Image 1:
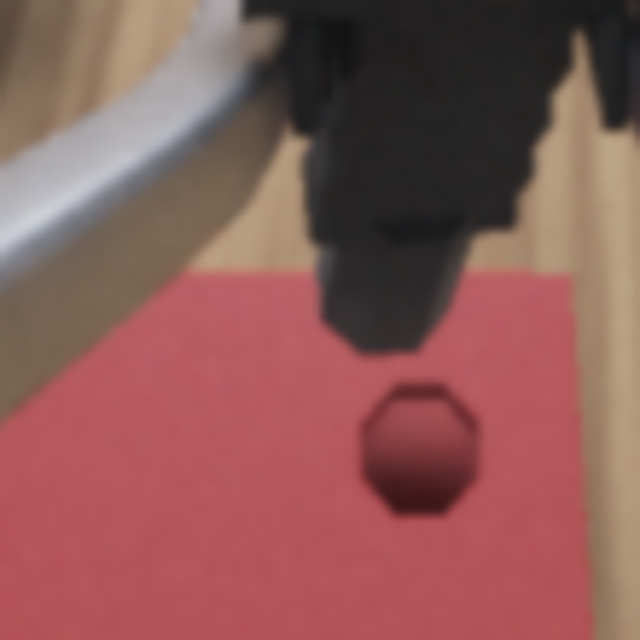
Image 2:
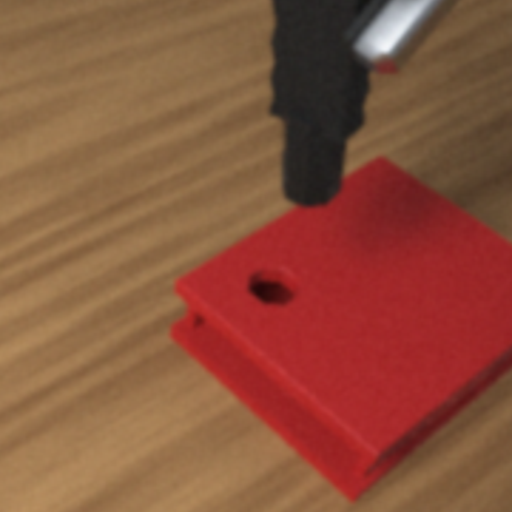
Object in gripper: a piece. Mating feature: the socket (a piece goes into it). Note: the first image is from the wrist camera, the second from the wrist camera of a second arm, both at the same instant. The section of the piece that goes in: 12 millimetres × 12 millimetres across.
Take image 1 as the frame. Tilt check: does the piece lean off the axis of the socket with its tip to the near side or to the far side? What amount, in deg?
near side, 6°

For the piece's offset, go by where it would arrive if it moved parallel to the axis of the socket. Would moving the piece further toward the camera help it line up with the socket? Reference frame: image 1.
Yes

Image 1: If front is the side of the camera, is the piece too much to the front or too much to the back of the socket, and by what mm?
Too much to the back, 2.0 mm.

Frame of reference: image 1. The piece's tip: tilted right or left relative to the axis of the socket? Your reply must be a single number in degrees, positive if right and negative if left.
-5
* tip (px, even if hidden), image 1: (381, 291)
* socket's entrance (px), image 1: (420, 449)
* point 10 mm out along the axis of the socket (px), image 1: (425, 417)
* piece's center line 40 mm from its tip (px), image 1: (451, 35)
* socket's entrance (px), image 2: (273, 285)
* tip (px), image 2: (310, 189)
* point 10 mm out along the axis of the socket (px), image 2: (280, 256)
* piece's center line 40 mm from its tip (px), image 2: (325, 6)
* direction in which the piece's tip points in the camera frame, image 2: [0.10, 0.56, 0.82]
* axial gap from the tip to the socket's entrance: 35.7 mm
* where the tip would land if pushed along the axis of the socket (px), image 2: (281, 302)
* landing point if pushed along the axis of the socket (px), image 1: (371, 422)

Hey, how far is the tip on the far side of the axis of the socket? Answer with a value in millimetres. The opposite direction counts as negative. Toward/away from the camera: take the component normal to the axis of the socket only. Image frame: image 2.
-5.0

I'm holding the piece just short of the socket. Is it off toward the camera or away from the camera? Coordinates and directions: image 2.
It's off toward the camera.

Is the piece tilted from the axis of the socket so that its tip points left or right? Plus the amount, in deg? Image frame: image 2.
right, 8°
